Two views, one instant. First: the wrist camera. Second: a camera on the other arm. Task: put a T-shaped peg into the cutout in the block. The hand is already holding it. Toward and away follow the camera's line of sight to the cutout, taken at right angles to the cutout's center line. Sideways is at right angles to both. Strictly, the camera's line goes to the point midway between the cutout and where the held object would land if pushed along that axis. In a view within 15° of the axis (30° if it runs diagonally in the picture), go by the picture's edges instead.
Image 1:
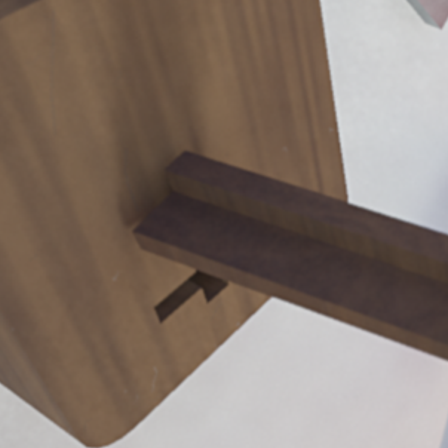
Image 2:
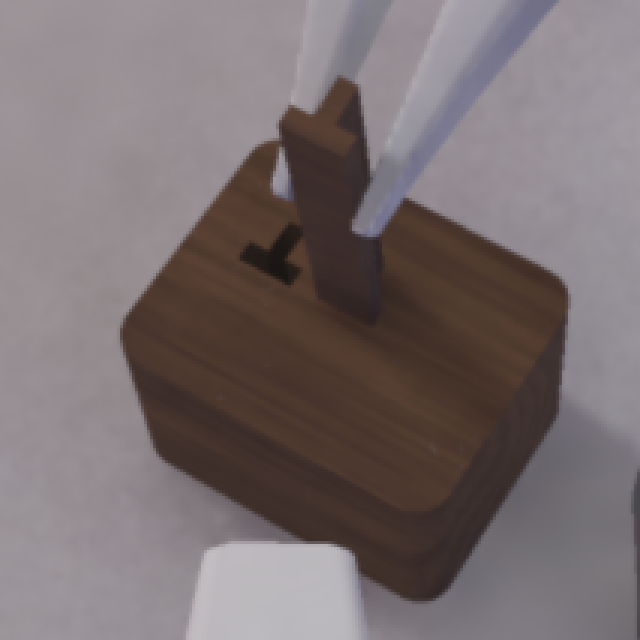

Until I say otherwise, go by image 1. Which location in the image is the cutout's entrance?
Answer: x=190, y=287
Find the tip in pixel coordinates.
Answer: x=167, y=209
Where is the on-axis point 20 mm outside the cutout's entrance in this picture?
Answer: x=306, y=356
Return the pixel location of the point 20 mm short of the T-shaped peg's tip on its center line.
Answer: x=308, y=257
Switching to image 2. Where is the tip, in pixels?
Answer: x=360, y=287
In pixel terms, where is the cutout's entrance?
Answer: x=281, y=249
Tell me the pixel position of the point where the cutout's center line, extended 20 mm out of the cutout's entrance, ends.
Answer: x=272, y=186
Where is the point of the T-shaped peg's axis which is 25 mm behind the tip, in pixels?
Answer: x=350, y=230
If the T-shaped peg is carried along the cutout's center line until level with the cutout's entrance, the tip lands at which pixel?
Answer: x=360, y=291
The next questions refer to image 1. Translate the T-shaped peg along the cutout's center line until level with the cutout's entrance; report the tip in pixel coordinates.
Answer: x=161, y=205
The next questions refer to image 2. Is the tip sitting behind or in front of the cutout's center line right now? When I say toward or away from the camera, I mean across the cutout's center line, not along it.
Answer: In front
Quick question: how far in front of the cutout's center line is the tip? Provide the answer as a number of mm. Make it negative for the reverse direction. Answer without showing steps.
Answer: 9.8
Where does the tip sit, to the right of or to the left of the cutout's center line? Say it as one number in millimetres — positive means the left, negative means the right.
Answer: -12.4
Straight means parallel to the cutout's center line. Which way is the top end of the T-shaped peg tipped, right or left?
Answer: It's tipped left.
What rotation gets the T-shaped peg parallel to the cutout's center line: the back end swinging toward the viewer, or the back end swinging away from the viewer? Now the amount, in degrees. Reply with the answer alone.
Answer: 8° away
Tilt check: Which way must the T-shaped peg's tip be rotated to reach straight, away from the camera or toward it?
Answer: The tip must be rotated 8° toward the camera.
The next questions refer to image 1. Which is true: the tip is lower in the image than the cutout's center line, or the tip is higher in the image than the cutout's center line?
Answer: Higher
